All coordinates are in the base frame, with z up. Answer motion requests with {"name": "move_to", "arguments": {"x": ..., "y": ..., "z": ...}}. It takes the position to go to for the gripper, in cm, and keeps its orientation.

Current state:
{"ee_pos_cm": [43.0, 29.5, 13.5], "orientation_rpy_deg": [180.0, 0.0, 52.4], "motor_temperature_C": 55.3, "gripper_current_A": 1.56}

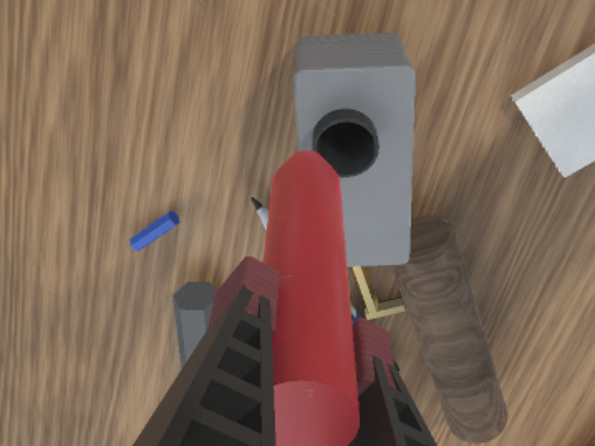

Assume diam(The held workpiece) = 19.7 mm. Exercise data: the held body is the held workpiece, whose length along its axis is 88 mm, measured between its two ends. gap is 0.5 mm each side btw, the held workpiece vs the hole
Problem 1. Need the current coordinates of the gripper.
[43.0, 29.5, 13.5]
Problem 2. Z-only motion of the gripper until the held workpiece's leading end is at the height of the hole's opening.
{"name": "move_to", "arguments": {"x": 43.0, "y": 29.5, "z": 11.0}}
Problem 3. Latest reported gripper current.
1.56 A
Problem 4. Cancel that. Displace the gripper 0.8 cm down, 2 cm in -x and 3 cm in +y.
{"name": "move_to", "arguments": {"x": 41.0, "y": 32.5, "z": 12.7}}
